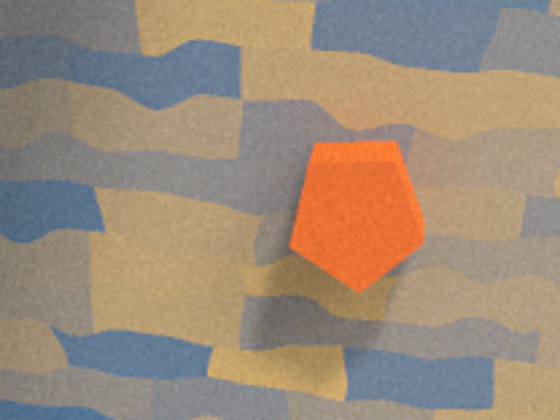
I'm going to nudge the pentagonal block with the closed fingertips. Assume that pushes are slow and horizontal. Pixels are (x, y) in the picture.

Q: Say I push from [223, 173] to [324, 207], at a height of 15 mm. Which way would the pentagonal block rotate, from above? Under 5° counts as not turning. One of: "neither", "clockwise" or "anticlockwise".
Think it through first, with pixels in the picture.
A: In the picture, it goes mostly right.
The center of mass is at [357, 211]. Projected to the push's height, it's at [356, 216].
The push's line passes through the center of mass.
Pushing right, through the center of mass, slides it with almost no turn.
Answer: neither
